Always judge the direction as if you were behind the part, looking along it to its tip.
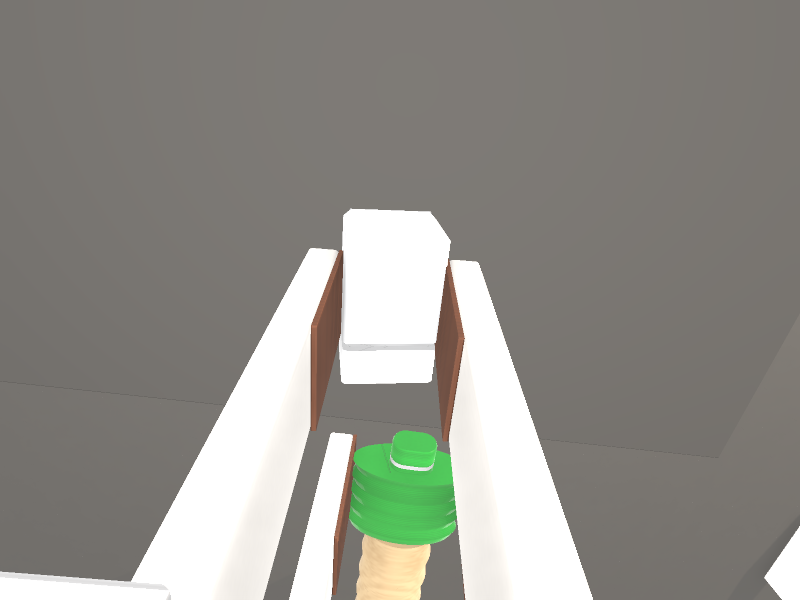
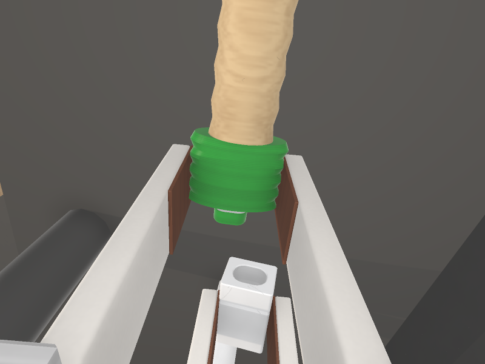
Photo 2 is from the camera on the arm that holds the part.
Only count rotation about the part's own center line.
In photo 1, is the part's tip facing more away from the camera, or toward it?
Toward
